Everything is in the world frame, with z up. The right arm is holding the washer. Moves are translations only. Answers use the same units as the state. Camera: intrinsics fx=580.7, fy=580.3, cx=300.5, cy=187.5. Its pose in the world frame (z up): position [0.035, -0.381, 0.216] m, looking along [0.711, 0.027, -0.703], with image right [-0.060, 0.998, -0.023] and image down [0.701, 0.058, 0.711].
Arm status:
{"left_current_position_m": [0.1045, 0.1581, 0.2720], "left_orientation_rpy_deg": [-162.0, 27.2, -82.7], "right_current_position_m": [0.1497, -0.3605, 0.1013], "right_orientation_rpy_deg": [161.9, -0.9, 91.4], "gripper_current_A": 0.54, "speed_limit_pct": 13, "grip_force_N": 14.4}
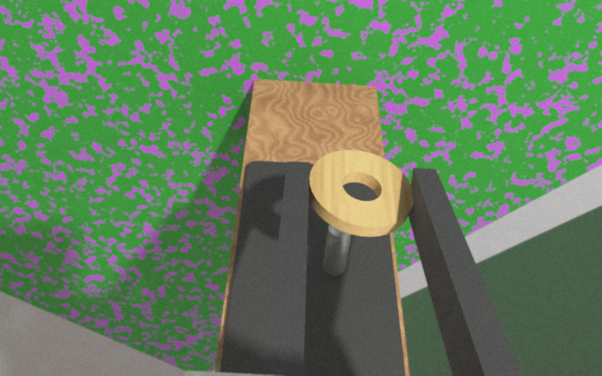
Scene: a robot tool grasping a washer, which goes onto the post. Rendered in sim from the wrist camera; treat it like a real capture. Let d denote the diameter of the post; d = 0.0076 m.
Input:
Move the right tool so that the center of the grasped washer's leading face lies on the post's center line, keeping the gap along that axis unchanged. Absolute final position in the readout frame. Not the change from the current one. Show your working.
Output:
Now at [0.1497, -0.3605, 0.1013]
Move by [0.0000, -0.0021, -0.0095]
x: 0.1497 + 0.0000 = 0.1497
y: -0.3605 - 0.0021 = -0.3626
z: 0.1013 - 0.0095 = 0.0918
Answer: [0.1497, -0.3626, 0.0918]

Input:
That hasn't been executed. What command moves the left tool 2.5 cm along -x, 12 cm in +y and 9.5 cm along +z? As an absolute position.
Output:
[0.0795, 0.2781, 0.3670]

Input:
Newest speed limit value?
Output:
13%
